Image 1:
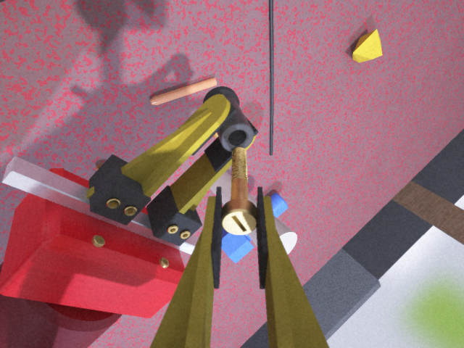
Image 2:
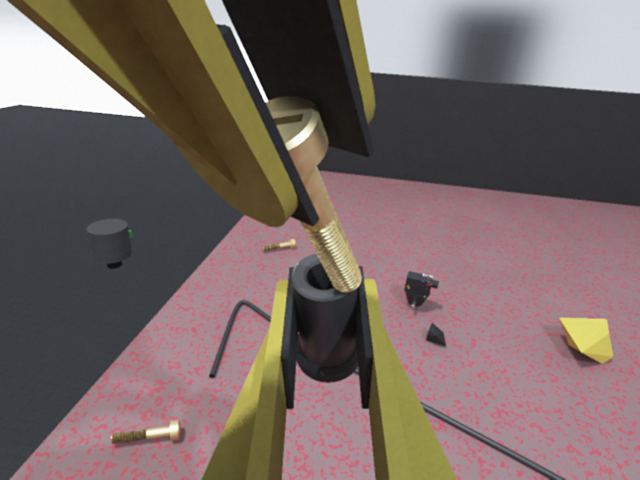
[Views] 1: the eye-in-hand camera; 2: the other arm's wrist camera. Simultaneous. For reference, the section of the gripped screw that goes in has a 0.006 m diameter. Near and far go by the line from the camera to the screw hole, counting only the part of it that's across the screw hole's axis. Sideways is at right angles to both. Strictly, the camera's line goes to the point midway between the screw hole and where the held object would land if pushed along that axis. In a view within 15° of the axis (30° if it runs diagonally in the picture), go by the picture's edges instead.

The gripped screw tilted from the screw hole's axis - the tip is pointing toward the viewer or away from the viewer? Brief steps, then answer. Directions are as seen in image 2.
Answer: Tip at (347, 279)
10 mm back along its center line: (333, 251)
If it were straight, that would be at (347, 242)
The difference has a component of 6.4 px toward the viewer
At about 3.87 px/mm, that's 6.4 / 3.87 = 1.7 mm
Its tail end leans asin(1.7 / 10) = 10° that way, so its tip points away from the viewer
Final answer: away
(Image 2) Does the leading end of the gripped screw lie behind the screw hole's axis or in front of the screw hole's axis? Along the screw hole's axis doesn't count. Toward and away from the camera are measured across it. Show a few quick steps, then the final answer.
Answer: Image 2: tip at (347, 279), screw hole at (324, 274)
Image 1: tip at (239, 153), screw hole at (237, 138)
Let g be the gap along the axis, d the offset away from image 2's camera, and s the offset to the right in image 2
s ≈ 4.5 mm
In image 2 it looks -1.4 mm out along the axis: 0.68 g + 0.74 d - 0.03 s = -1.4
In image 1 it looks -2.0 mm across the axis (right is positive): 0.96 d + 0.29 s = -2.0
Solving: g = 1.9 mm, d = -3.4 mm
Final answer: in front
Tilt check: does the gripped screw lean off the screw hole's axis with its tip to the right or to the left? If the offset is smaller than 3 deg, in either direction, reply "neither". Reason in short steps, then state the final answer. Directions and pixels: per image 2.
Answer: Tip at (347, 279)
10 mm back along its center line: (333, 251)
If it were straight, that would be at (347, 242)
The difference has a component of 13.8 px to the left
At about 5.6 px/mm, that's 13.8 / 5.6 = 2.5 mm
Its tail end leans asin(2.5 / 10) = 14° that way, so its tip points to the right
Final answer: right
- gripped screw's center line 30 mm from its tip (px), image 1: (239, 203)
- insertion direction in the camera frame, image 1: [-0.27, -0.65, 0.71]
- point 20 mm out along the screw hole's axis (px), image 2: (320, 195)
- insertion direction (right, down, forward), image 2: [0.04, 0.73, 0.68]
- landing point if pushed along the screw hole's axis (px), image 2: (347, 286)
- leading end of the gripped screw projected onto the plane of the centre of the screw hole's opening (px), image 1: (238, 150)
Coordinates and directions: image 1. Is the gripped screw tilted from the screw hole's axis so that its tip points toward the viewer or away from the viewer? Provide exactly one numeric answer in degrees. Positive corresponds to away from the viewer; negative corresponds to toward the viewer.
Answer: 11
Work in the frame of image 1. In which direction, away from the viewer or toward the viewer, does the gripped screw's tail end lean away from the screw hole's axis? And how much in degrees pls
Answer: toward, 11 deg
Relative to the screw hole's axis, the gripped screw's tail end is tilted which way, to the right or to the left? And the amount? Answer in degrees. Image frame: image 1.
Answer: left, 13 deg
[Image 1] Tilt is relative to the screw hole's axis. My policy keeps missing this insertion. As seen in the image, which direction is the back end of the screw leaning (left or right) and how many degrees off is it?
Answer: Left, 13 degrees
